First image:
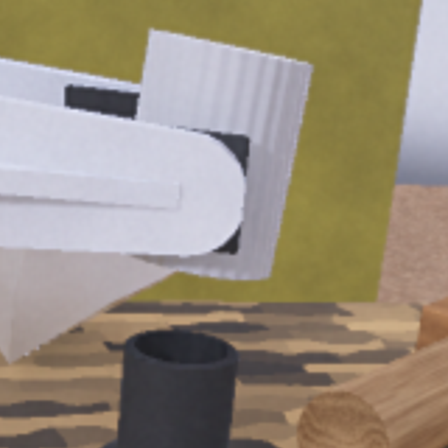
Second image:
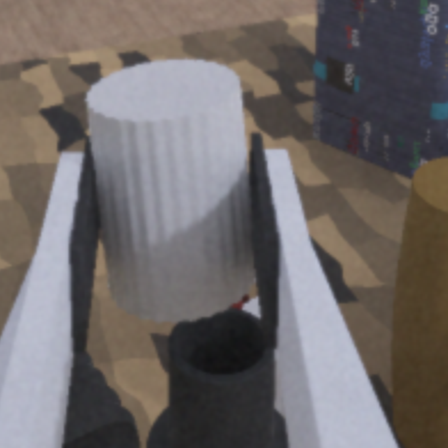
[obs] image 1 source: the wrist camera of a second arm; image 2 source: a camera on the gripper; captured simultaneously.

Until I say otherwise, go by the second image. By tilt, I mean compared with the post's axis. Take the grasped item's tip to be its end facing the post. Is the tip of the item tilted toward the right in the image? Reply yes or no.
yes
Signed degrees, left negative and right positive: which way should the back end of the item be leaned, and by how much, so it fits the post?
+6°
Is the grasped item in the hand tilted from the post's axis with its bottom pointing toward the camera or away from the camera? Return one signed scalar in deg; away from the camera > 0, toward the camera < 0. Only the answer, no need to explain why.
-5
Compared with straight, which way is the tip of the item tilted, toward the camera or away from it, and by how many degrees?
Toward the camera, 5°
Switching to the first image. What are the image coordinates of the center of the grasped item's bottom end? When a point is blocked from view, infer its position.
(193, 259)
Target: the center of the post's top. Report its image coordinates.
(181, 347)
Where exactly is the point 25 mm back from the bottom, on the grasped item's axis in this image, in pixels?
(227, 72)
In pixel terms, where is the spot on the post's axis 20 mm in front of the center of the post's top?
(195, 202)
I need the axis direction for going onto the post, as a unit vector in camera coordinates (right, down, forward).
[-0.12, 0.90, 0.41]
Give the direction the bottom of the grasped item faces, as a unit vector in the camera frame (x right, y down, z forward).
[-0.20, 0.93, 0.31]
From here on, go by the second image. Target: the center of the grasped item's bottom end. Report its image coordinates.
(183, 275)
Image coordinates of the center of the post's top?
(221, 341)
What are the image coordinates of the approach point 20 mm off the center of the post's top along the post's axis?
(222, 219)
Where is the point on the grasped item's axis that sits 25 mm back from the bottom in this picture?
(165, 109)
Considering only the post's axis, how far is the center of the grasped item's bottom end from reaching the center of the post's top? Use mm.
10.9 mm
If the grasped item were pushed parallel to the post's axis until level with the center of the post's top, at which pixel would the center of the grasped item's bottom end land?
(183, 341)
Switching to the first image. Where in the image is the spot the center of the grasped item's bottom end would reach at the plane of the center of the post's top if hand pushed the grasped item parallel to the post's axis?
(186, 334)
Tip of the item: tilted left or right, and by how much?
Left by 5°
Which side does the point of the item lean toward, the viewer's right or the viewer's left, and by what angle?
The viewer's left, 5°
